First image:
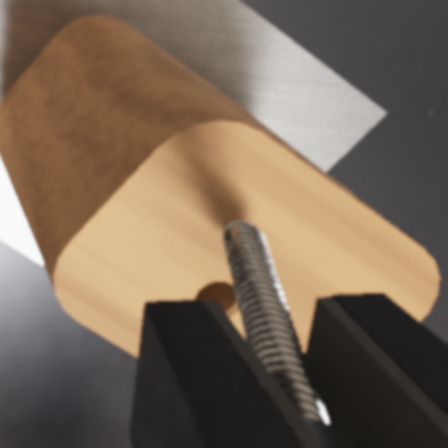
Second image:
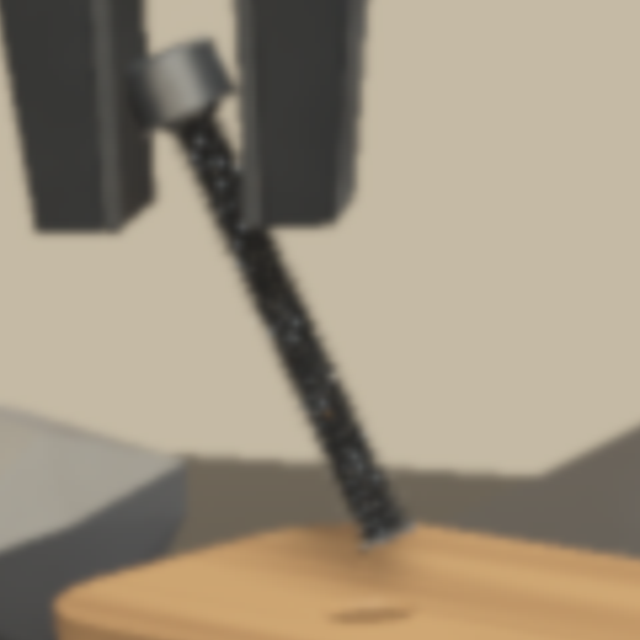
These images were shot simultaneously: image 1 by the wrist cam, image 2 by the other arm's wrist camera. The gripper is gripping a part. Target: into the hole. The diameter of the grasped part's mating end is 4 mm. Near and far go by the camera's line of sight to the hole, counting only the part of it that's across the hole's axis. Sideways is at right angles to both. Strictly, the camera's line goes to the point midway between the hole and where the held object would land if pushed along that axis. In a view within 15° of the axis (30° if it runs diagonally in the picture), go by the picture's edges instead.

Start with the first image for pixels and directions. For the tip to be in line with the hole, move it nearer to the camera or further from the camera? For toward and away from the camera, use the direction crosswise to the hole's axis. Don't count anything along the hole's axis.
Further

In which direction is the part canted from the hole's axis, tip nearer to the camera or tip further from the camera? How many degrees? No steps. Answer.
19.3° further

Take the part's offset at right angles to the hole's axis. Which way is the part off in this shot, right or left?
It's off to the right.

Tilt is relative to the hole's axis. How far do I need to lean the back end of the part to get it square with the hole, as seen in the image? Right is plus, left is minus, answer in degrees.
14.5°

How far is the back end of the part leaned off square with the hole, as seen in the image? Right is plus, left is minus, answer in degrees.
-14.5°

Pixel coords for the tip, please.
[242, 236]

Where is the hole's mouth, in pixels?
[218, 301]

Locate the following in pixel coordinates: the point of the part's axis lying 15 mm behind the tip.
[269, 329]

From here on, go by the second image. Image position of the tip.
[389, 541]

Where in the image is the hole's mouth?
[369, 610]

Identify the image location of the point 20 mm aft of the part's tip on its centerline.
[248, 237]

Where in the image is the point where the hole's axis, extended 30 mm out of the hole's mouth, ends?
[346, 84]

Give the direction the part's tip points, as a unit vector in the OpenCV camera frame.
[0.42, 0.91, 0.07]

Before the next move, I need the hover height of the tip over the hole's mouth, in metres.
0.0017

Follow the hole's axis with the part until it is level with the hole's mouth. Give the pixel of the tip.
[390, 569]

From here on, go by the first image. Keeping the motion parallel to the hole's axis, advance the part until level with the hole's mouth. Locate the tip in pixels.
[232, 226]
